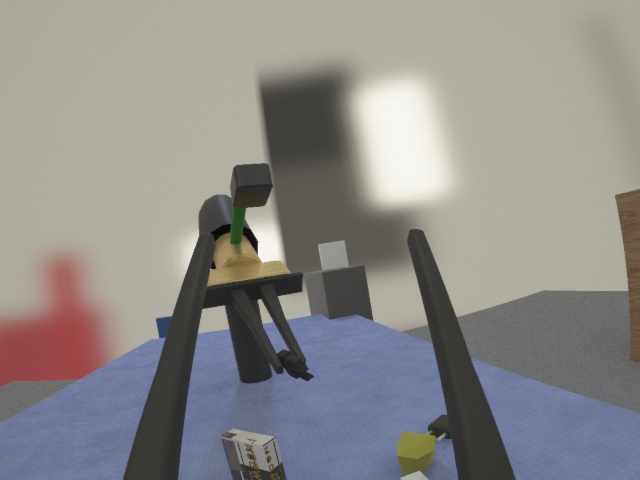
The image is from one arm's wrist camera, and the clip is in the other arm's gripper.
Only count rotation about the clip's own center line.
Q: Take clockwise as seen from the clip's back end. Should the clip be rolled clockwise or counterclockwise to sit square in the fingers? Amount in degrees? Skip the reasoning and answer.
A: Counterclockwise, 22°
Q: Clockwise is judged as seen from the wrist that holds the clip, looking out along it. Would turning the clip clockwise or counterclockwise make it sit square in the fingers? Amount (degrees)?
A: Counterclockwise, 22°
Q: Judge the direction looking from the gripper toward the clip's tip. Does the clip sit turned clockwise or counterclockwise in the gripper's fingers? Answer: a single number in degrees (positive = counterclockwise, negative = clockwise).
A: -22
